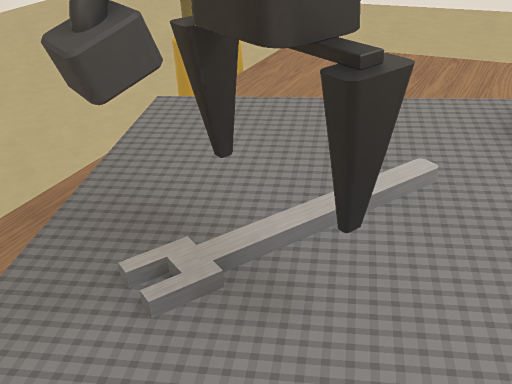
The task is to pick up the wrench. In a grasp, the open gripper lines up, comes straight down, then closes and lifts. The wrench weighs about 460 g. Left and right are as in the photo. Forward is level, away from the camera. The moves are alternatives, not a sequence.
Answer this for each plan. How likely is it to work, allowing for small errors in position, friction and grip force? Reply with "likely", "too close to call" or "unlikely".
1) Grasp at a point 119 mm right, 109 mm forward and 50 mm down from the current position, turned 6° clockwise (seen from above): unlikely
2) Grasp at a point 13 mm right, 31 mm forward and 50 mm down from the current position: likely
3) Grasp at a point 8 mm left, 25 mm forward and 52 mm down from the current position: likely
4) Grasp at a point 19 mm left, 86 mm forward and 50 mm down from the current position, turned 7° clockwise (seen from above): unlikely
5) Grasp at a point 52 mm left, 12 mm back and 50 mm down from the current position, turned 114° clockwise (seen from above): too close to call
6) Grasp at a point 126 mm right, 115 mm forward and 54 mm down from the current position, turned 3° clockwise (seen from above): unlikely
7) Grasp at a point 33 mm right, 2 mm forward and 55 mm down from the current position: unlikely
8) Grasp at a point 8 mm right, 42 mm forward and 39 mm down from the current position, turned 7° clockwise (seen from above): unlikely
